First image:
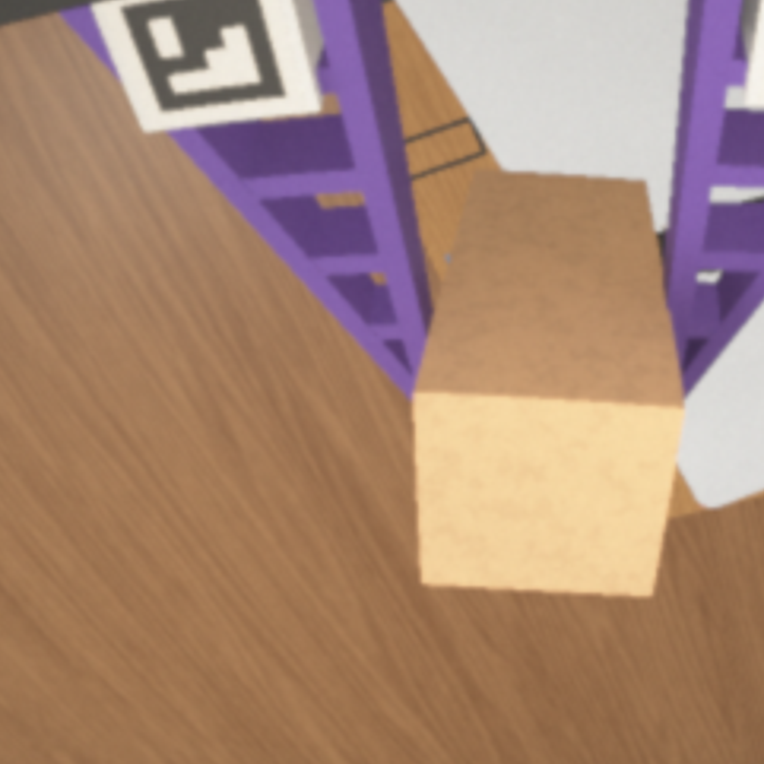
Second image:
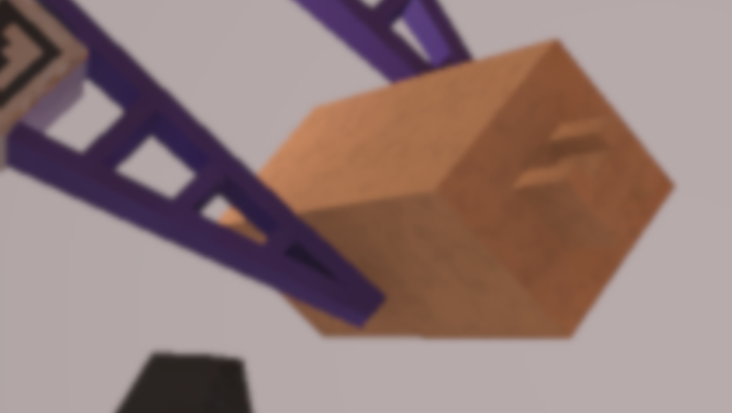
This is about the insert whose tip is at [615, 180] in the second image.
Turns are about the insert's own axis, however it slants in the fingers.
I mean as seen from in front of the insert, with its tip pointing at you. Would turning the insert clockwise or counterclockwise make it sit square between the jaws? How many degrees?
Clockwise, 4.5°

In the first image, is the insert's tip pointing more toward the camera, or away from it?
Away
